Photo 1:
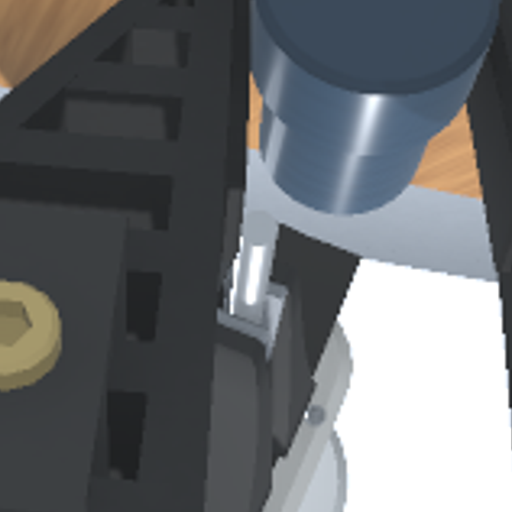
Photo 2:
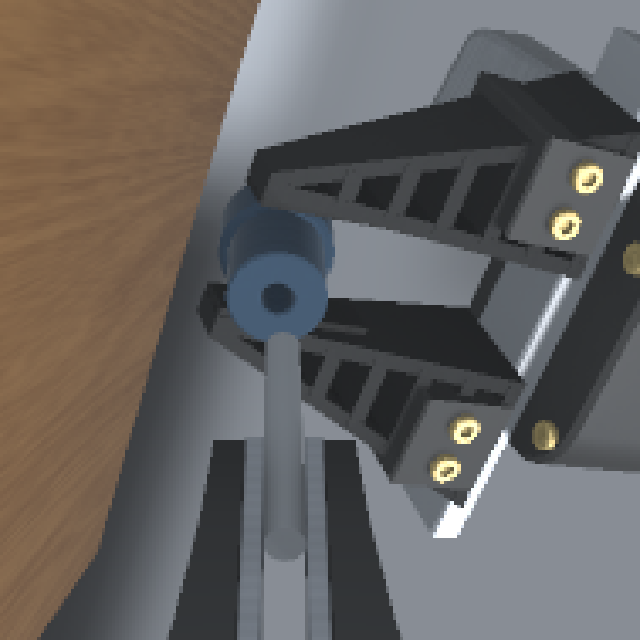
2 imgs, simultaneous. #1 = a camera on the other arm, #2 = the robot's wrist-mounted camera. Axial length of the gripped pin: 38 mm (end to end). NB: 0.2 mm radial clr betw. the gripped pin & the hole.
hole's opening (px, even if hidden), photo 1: (340, 141)
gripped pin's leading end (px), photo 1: (258, 228)
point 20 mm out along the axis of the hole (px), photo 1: (317, 229)
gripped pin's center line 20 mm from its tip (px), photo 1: (249, 289)
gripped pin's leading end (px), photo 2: (282, 347)
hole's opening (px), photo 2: (276, 299)
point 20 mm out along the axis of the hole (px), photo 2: (277, 374)
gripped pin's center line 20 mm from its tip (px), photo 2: (283, 440)
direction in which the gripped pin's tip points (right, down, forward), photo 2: [-0.01, -0.49, 0.87]
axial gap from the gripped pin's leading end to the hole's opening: 23.8 mm
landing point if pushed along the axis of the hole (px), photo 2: (281, 260)
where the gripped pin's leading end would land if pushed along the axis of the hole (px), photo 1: (272, 123)

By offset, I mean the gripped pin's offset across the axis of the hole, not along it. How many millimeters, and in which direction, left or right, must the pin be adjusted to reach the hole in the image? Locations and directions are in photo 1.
6.1 mm, right

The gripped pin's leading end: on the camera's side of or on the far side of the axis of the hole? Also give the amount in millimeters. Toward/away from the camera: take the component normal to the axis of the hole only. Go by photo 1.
0.5 mm to the far side

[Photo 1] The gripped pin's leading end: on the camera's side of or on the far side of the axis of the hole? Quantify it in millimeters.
0.5 mm to the far side
